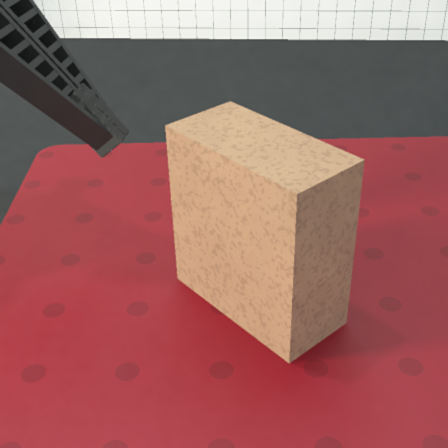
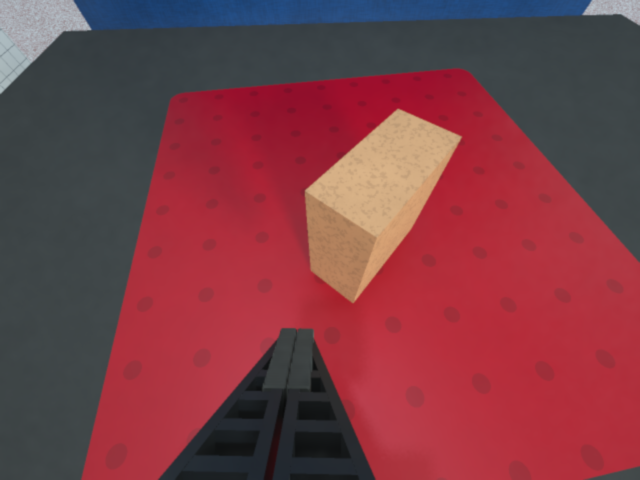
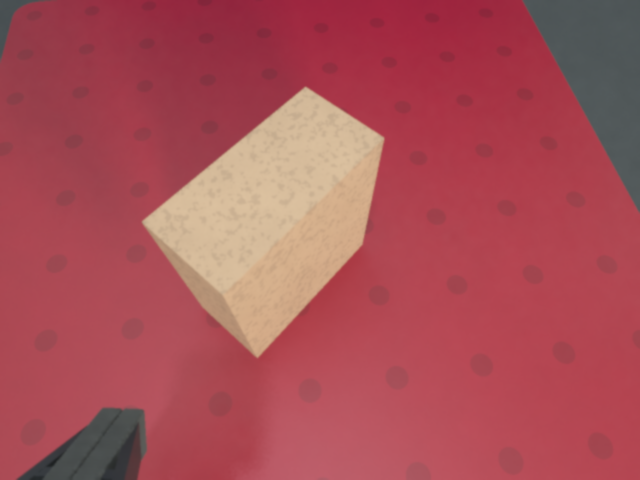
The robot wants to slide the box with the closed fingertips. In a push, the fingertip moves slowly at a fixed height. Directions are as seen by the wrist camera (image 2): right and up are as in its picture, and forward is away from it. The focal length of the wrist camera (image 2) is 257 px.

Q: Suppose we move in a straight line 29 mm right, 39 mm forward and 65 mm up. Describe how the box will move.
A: It slides, and turns clockwise by about 10° (seen from above).

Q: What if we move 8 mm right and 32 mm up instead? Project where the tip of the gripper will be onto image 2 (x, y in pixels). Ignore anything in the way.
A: (315, 269)

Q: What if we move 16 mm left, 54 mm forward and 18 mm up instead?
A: (280, 282)
